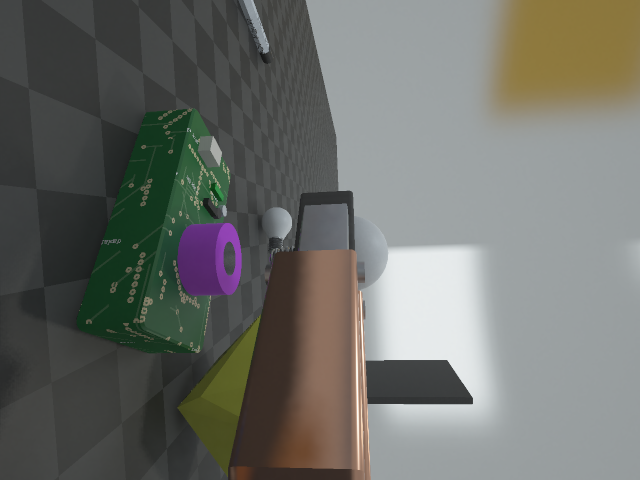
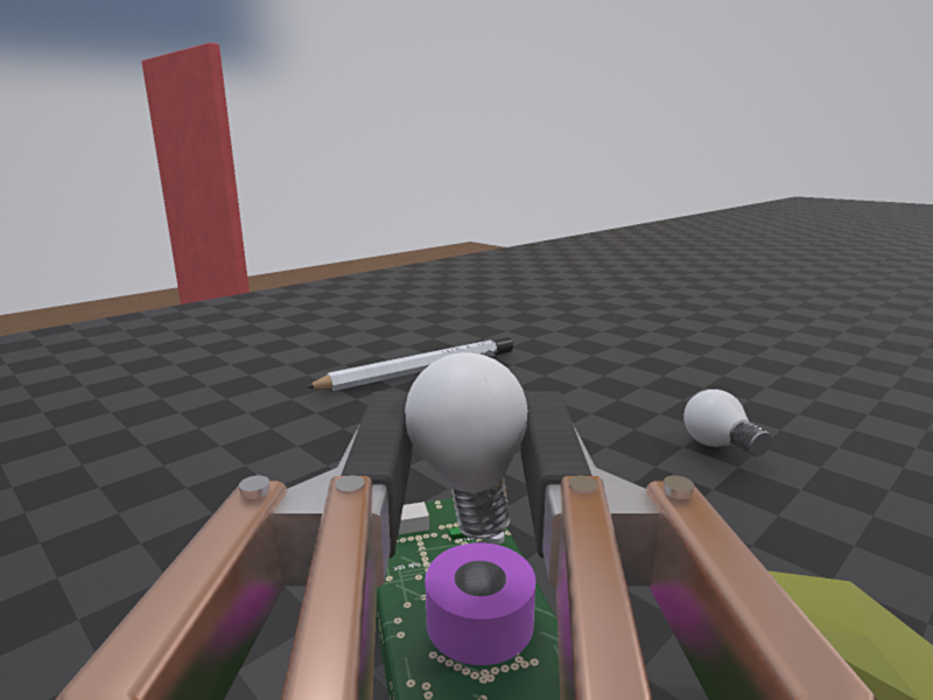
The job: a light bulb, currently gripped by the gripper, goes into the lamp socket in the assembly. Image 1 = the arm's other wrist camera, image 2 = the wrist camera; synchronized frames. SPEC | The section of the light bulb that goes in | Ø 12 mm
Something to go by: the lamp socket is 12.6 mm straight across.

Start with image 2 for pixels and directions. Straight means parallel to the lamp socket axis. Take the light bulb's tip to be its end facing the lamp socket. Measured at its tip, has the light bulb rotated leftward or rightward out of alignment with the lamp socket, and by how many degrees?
Rightward, 9°
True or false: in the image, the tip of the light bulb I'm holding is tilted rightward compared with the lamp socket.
True
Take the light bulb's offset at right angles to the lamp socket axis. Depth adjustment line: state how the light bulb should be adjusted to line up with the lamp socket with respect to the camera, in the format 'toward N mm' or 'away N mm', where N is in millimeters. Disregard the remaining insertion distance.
away 3.1 mm
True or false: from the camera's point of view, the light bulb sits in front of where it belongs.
True
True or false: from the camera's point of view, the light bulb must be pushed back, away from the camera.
True
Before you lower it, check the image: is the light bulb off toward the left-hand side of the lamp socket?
No
